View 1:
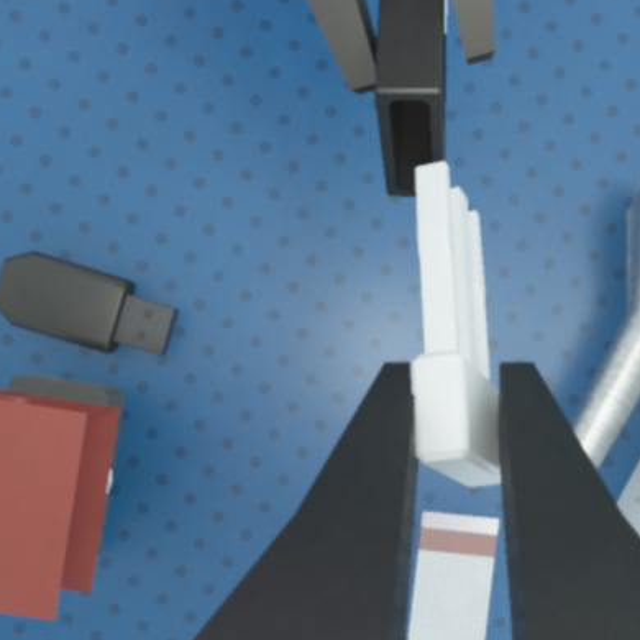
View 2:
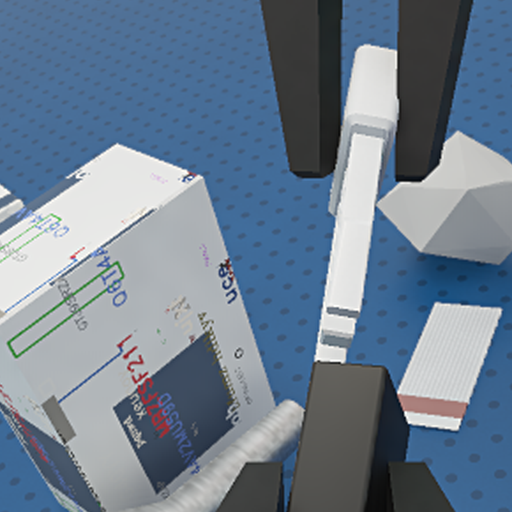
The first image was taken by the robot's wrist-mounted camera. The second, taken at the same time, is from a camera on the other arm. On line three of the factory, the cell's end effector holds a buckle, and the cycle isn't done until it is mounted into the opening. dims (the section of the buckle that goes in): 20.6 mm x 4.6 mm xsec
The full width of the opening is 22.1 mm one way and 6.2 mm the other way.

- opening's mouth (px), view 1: (412, 149)
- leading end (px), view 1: (448, 193)
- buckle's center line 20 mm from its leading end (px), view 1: (456, 314)
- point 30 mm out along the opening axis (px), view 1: (407, 317)
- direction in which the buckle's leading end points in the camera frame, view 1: [-0.06, -0.96, 0.27]
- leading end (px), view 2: (335, 341)
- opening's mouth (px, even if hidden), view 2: (365, 396)
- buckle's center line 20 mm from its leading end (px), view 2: (352, 226)
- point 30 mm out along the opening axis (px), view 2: (397, 204)
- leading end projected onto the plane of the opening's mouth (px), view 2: (326, 393)
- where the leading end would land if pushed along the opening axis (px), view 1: (449, 151)
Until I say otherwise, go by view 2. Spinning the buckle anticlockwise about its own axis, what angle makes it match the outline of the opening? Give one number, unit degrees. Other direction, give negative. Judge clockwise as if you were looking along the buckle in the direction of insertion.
-17
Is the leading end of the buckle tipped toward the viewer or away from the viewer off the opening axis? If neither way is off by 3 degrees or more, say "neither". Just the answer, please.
toward
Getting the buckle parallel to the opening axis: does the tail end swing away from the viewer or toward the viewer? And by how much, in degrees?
toward, 8 degrees
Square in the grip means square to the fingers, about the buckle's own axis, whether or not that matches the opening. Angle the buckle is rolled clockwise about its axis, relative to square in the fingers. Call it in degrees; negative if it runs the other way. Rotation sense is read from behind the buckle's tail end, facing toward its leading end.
-17
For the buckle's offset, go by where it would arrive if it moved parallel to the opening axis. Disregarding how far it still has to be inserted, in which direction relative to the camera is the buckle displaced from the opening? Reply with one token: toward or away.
away
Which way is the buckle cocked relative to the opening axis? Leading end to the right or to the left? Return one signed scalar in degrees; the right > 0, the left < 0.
2
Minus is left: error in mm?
-5.5 mm
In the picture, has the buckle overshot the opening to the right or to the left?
It has overshot to the left.
